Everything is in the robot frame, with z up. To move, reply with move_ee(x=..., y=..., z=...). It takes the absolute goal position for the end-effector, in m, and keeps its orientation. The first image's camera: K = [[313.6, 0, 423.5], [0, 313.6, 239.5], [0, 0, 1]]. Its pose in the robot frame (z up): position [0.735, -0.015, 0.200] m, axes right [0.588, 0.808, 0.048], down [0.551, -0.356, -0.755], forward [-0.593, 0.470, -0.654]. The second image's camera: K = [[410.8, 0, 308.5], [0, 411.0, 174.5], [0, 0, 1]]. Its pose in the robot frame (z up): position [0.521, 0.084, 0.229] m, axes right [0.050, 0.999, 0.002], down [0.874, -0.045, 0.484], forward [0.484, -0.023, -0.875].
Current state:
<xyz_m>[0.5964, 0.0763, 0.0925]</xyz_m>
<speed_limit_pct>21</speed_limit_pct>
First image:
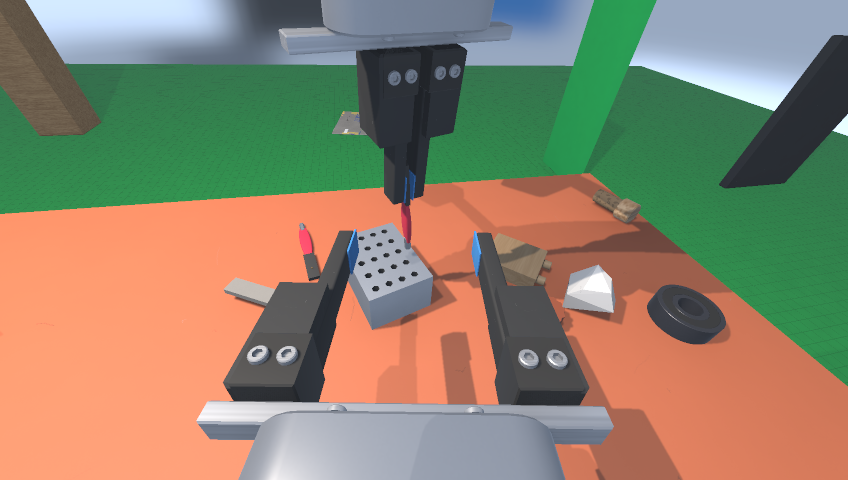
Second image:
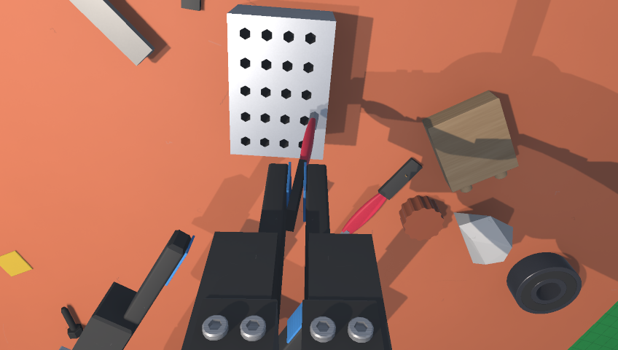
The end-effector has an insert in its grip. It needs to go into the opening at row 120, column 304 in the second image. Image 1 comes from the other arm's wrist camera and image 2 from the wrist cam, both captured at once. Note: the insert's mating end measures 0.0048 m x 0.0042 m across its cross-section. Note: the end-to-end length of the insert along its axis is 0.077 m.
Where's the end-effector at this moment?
[0.5964, 0.0763, 0.0925]
